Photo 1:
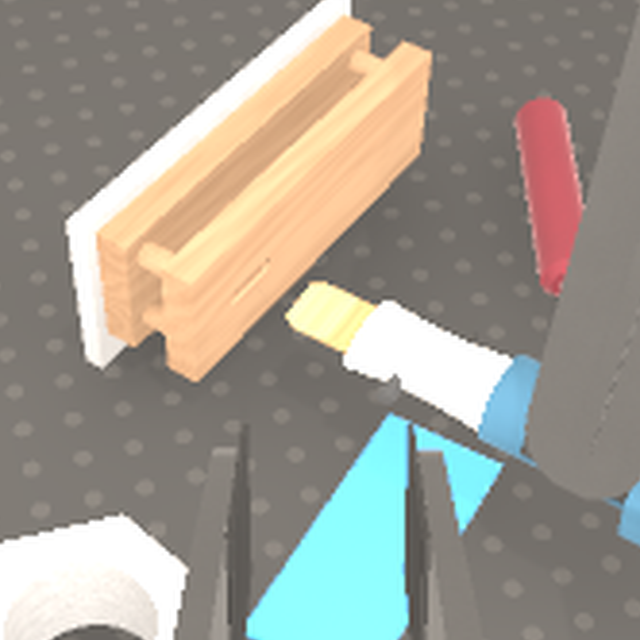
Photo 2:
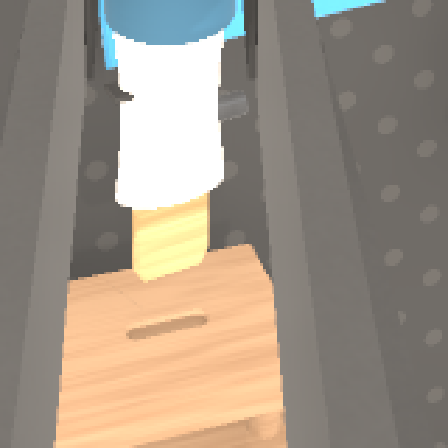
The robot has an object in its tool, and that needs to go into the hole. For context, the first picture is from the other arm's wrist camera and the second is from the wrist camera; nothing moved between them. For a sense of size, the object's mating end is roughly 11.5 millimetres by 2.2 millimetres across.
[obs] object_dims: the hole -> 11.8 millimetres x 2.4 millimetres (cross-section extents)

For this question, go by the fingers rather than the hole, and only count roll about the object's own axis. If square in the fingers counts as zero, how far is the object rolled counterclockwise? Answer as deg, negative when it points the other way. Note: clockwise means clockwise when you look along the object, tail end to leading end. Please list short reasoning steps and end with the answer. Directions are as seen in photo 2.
Across its leading end, its midline runs from [141, 278] to [199, 259]
Square in the fingers, that would run from [138, 268] to [202, 268]
So it's rolled about 25° counterclockwise
So: 25
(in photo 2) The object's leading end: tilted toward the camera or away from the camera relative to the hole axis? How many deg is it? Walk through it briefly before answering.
If it were straight, the object would be seen about 50° from end-on
It's seen about 47° from end-on
Its tail end leans 50 - 47 = 3° toward the camera, so its leading end points away from the camera
So: away, 3 deg
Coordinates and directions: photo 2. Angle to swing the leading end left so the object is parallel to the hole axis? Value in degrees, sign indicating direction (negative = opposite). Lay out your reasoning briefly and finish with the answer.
Leading end at [170, 268]
30 mm back along its center line: [170, 93]
If it were straight, that would be at [169, 87]
The difference has a component of 0.7 px right
At about 7.54 px/mm, that's 0.7 / 7.54 = 0.1 mm
Its tail end leans asin(0.1 / 30) = 0° that way
So: 0
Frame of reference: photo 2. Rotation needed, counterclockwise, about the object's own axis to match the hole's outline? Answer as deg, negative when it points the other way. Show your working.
Across its leading end, its midline runs from [141, 278] to [199, 259]
Matched to the hole, that would run from [139, 275] to [201, 261]
So it's rolled about 8° counterclockwise
So: -8
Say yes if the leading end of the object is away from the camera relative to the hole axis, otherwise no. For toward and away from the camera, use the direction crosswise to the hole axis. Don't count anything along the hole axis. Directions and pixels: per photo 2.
no
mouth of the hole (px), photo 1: [250, 281]
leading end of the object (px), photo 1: [300, 300]
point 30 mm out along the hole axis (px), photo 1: [382, 350]
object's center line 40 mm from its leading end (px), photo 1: [486, 390]
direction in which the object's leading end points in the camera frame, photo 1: [-0.84, -0.43, 0.34]
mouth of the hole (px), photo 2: [166, 324]
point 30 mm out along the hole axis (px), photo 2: [165, 152]
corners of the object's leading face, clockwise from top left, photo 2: [138, 274], [196, 255], [202, 262], [143, 282]
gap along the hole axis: 11.5 mm
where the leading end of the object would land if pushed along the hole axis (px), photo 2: [170, 332]
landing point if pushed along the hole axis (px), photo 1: [250, 274]
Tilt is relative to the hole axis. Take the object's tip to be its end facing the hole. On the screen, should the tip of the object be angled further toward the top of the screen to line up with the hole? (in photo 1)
Yes
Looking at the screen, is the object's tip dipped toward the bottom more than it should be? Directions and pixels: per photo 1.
Yes
